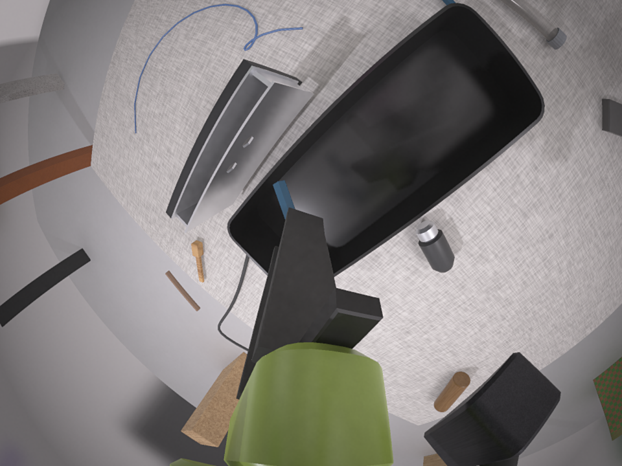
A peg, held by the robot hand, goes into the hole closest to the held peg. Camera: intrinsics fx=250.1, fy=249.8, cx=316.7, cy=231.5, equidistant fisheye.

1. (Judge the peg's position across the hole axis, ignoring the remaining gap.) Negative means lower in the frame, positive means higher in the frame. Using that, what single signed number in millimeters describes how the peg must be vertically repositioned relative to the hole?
+6.2 mm
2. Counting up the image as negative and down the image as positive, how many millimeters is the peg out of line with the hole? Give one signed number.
+6.2 mm
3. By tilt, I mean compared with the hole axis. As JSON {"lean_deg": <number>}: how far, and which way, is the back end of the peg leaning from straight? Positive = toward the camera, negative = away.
{"lean_deg": 10}
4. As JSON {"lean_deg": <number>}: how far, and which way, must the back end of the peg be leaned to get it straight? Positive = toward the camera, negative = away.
{"lean_deg": -10}
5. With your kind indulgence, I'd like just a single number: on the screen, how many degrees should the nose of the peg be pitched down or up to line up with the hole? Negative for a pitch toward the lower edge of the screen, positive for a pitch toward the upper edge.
-26°
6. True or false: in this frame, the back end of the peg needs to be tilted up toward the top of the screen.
True
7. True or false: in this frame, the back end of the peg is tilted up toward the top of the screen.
False
